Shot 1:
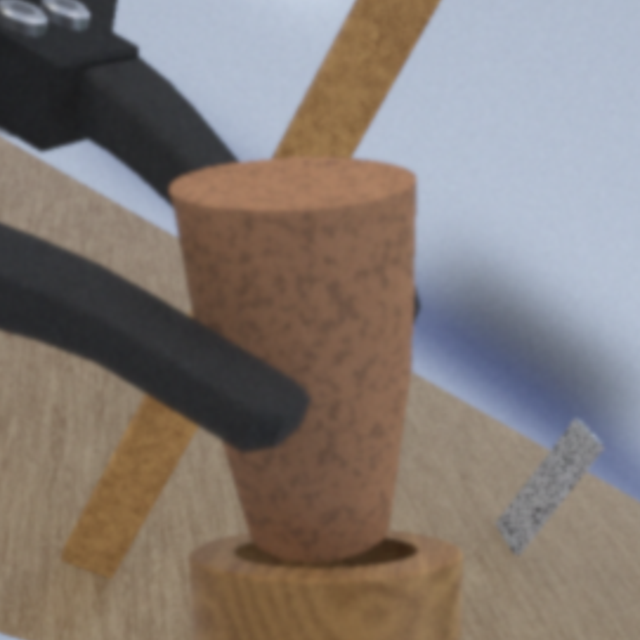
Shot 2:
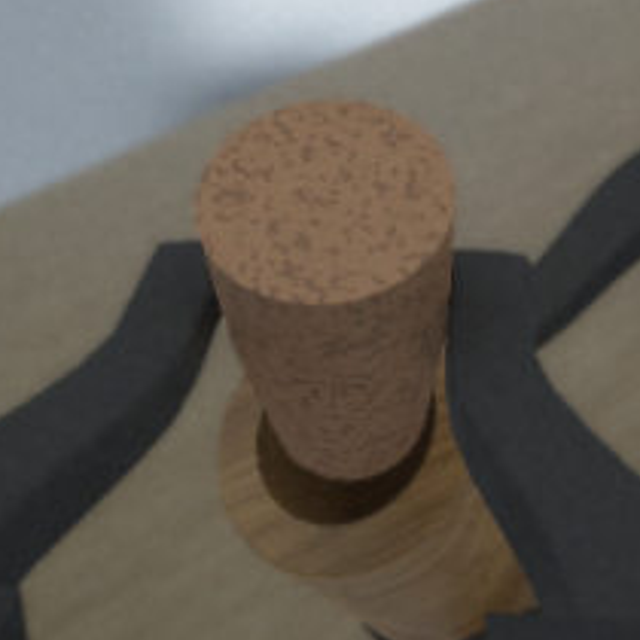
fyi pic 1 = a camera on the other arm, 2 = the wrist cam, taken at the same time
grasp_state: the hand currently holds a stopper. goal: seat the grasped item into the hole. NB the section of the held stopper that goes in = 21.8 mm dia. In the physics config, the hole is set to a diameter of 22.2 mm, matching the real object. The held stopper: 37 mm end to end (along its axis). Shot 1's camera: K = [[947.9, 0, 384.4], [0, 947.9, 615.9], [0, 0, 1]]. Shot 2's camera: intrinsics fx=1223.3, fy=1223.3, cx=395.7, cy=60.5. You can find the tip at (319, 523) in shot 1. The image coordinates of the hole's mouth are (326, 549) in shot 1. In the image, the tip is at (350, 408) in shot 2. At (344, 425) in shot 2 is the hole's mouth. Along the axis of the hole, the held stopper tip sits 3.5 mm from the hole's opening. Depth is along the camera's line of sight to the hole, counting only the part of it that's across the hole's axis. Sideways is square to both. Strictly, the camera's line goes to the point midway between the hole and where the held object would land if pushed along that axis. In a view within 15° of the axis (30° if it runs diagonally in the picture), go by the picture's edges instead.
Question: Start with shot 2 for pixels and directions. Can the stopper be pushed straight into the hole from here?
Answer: No. Swing the stopper's tail end 19° toward the bottom of the picture and 10° to the far side, pivoting on its tip. Shift the stopper 1.8 mm toward the bottom of the picture and 1.4 mm to the far side. Then slide it straight in.

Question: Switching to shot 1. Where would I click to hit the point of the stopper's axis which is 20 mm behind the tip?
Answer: (307, 357)

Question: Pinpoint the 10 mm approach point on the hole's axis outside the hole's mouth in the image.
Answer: (325, 465)

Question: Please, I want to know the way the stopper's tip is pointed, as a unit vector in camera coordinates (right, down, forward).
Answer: [0.02, 0.81, 0.59]

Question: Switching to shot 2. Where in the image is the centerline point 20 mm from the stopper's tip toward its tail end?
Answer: (337, 304)

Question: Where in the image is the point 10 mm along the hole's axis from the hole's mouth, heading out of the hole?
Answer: (306, 390)

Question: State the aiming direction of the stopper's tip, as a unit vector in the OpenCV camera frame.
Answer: [0.03, 0.71, 0.70]

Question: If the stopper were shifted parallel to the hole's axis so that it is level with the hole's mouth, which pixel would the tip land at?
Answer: (362, 420)

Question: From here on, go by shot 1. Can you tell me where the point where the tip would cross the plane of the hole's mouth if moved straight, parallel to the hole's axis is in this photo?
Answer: (319, 553)
